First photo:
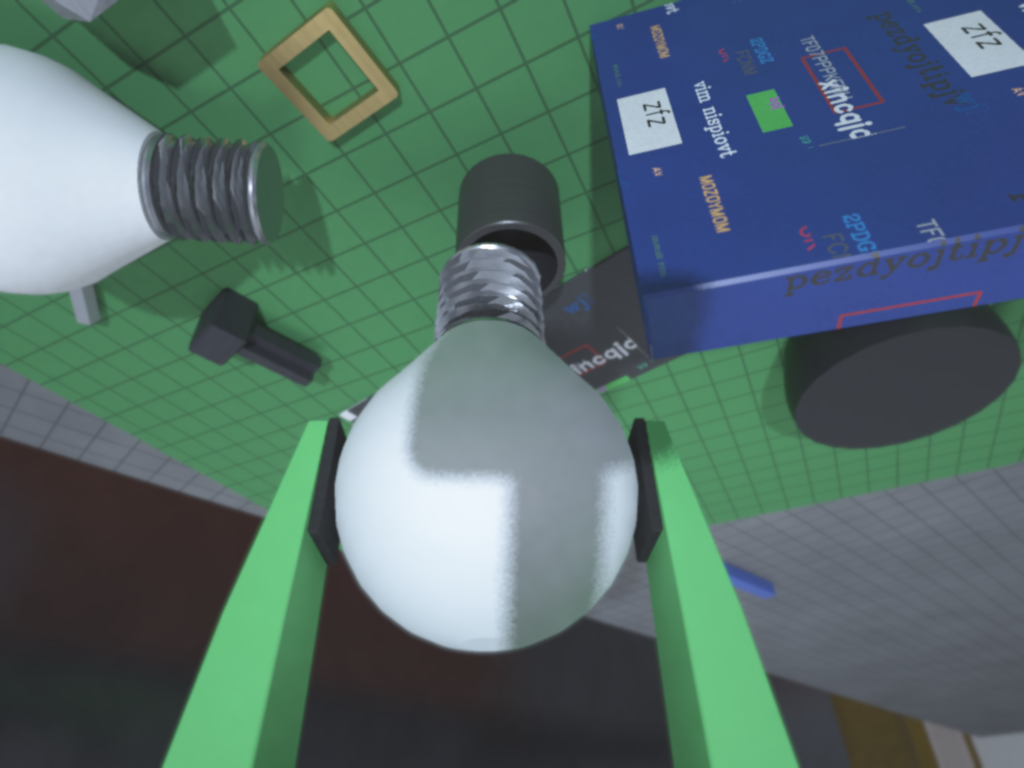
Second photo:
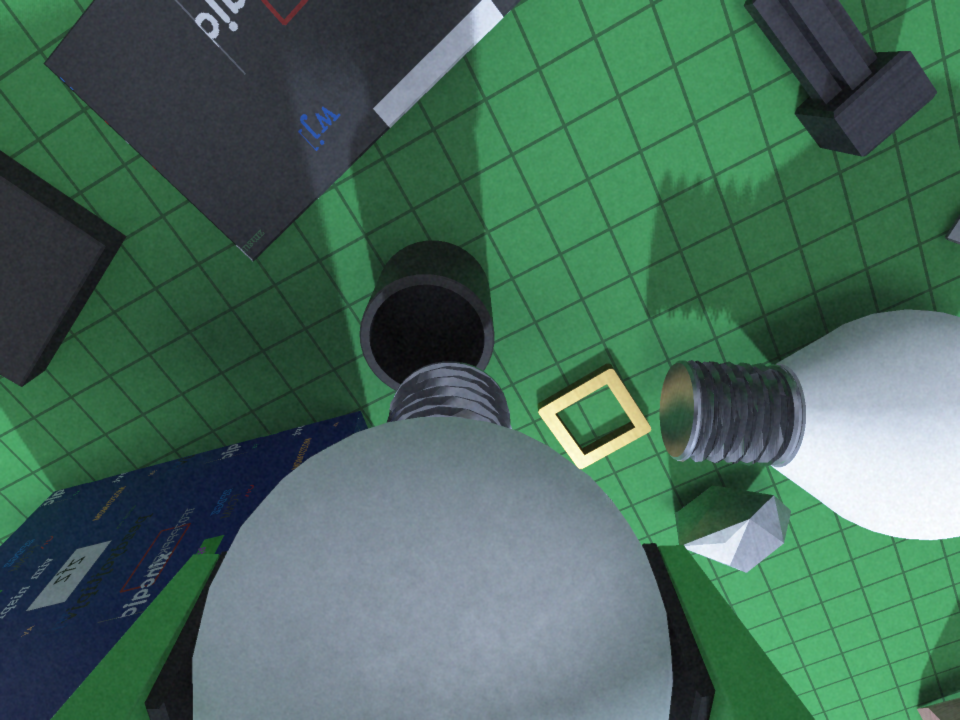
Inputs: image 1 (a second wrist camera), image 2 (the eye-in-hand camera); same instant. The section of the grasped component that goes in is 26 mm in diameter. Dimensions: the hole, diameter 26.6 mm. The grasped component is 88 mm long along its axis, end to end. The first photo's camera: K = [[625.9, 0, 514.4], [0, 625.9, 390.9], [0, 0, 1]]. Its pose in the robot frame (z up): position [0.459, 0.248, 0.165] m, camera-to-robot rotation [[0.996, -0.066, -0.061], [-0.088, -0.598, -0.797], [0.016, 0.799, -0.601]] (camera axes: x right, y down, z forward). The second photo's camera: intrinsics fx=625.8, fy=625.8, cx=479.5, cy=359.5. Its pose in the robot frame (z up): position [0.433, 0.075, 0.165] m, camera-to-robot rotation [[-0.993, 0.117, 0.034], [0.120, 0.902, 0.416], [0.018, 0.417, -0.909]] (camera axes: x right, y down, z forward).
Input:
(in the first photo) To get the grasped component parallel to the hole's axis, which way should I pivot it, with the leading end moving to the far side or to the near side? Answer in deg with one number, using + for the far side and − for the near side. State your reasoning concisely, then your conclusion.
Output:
If it were straight, the grasped component would be seen about 43° from end-on
It's seen about 43° from end-on
Its tail end leans 43 - 43 = 0°
So: 0
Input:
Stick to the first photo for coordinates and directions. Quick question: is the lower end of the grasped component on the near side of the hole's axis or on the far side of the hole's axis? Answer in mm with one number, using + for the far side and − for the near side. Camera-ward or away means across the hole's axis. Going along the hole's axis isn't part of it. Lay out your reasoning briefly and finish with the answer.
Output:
The first photo: leading end at (490, 280), hole at (510, 267)
The second photo: leading end at (450, 412), hole at (427, 339)
Let g be the gap along the axis, d the offset away from the first photo's camera, and s the offset to the right in the first photo
s ≈ -5.3 mm
In the first photo it looks 3.2 mm out along the axis: 0.67 g + 0.75 d + 0.02 s = 3.2
In the second photo it looks 14.7 mm out along the axis: 0.39 g - 0.9 d + 0.17 s = 14.7
Solving: g = 16.4 mm, d = -10.2 mm
So: -10.2
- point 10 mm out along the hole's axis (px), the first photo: (510, 292)
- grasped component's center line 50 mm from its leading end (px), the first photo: (488, 450)
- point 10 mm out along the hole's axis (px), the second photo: (424, 357)
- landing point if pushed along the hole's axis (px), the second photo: (451, 378)
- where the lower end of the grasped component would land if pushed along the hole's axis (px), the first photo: (490, 238)
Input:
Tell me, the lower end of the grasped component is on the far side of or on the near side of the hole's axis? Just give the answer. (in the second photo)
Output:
far side
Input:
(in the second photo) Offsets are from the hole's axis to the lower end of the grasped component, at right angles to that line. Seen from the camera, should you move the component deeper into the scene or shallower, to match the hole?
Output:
Shallower
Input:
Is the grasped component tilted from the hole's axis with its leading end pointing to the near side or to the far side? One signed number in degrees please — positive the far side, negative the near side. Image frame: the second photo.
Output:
0
